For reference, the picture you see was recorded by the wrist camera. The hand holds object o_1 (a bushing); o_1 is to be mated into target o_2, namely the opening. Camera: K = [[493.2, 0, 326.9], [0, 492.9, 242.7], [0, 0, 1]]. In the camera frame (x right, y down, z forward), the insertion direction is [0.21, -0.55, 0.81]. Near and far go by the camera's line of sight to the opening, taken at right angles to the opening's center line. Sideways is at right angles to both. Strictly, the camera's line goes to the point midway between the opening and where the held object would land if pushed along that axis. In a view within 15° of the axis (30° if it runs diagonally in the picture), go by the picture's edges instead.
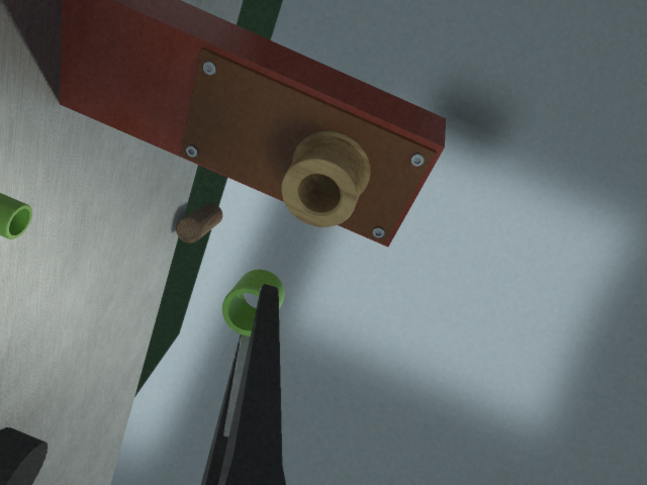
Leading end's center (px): (260, 292)
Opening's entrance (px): (318, 194)
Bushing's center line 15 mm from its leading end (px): (249, 309)
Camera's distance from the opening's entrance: 19.5 cm
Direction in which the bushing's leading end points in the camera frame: [0.10, -0.25, 0.96]
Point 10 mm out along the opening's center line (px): (312, 207)
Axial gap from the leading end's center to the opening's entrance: 46.6 mm
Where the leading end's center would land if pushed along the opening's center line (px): (296, 221)

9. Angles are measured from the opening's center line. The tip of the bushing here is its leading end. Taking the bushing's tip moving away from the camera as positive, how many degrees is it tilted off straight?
20°

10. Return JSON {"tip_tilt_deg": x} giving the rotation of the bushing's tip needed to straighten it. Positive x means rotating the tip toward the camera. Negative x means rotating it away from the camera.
{"tip_tilt_deg": 20}

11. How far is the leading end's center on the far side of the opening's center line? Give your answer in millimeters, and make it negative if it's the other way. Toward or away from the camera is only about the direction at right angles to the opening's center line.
15.9

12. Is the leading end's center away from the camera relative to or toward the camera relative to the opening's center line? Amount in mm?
Away, 15.9 mm

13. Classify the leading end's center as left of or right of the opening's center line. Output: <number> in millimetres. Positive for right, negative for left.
-3.1

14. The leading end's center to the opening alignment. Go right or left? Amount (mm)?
Right, 3.1 mm
